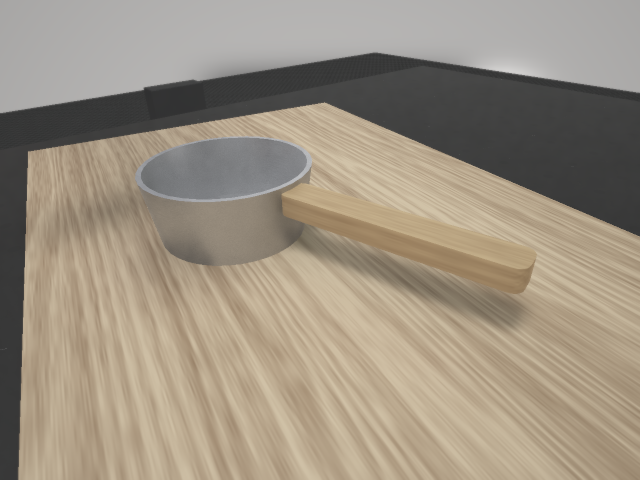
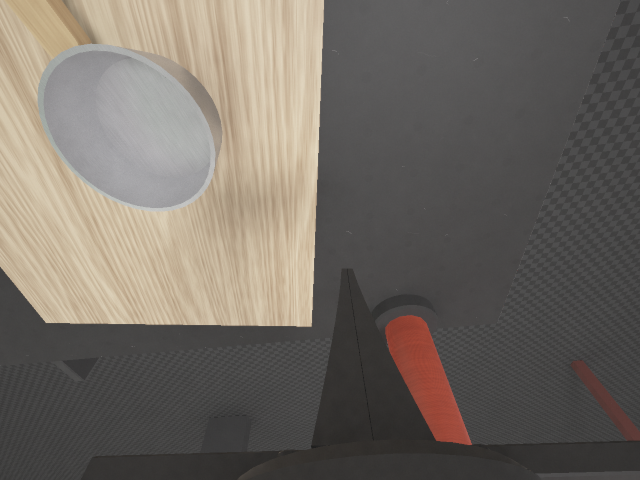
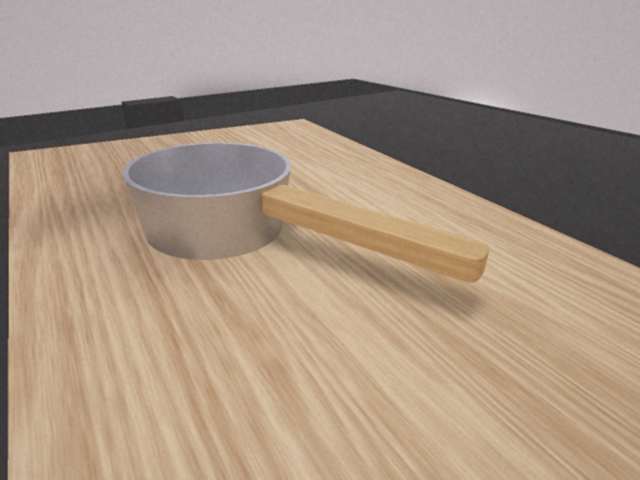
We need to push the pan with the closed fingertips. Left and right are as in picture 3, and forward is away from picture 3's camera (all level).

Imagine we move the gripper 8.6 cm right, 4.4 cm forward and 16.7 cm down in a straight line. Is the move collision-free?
No
